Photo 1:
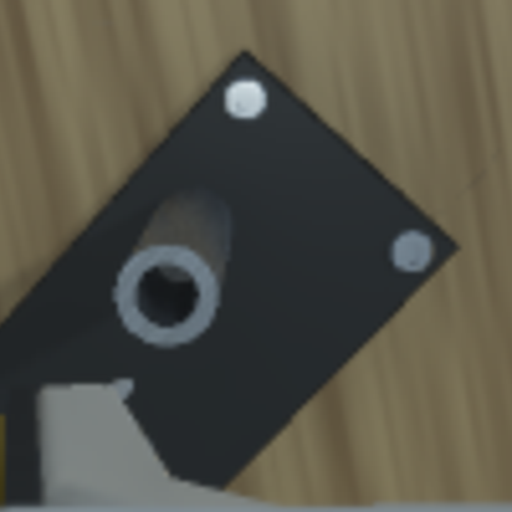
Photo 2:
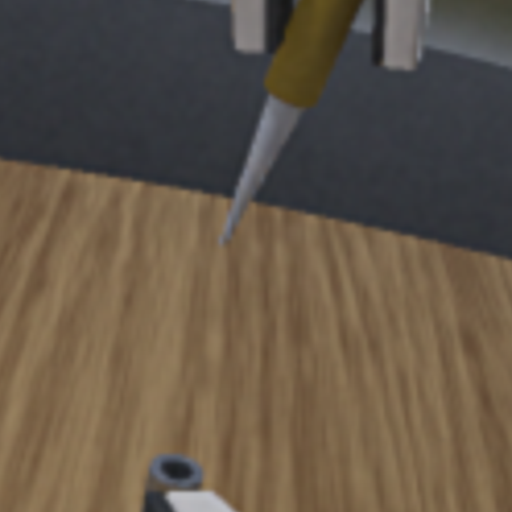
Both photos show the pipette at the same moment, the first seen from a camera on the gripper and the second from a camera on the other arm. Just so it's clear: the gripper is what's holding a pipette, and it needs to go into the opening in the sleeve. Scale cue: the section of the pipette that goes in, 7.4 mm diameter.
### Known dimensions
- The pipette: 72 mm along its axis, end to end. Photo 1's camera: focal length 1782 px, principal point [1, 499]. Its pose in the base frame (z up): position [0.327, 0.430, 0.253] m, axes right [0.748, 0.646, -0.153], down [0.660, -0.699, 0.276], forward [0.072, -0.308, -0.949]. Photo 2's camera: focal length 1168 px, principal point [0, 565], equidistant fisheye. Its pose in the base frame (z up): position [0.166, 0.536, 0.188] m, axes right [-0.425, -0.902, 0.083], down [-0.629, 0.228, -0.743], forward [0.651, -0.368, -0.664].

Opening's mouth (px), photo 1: [166, 295]
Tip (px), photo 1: [126, 385]
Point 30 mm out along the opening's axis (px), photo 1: [149, 340]
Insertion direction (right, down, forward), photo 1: [0.15, -0.28, 0.95]
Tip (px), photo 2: [222, 243]
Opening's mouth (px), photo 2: [176, 469]
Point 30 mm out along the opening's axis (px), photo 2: [199, 363]
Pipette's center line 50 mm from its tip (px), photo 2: [316, 33]
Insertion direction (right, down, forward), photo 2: [-0.08, 0.74, 0.66]
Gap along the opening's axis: 60.7 mm
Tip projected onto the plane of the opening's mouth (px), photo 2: [174, 473]
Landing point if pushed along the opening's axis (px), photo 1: [167, 282]
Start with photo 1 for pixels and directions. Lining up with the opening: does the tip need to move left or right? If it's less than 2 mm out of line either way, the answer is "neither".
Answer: neither
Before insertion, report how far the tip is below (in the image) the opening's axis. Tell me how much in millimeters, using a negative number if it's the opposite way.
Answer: -1.7
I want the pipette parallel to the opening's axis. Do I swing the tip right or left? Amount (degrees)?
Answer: Hard to tell from this view: somewhere between 32 degrees left and 7 degrees right. I'd look again from closer, or from another side.
